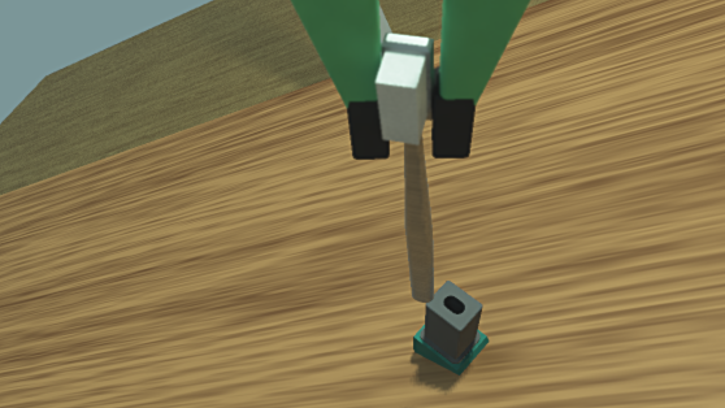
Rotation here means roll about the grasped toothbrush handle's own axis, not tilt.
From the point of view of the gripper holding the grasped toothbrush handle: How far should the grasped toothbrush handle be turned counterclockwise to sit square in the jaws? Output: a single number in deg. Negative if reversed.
13
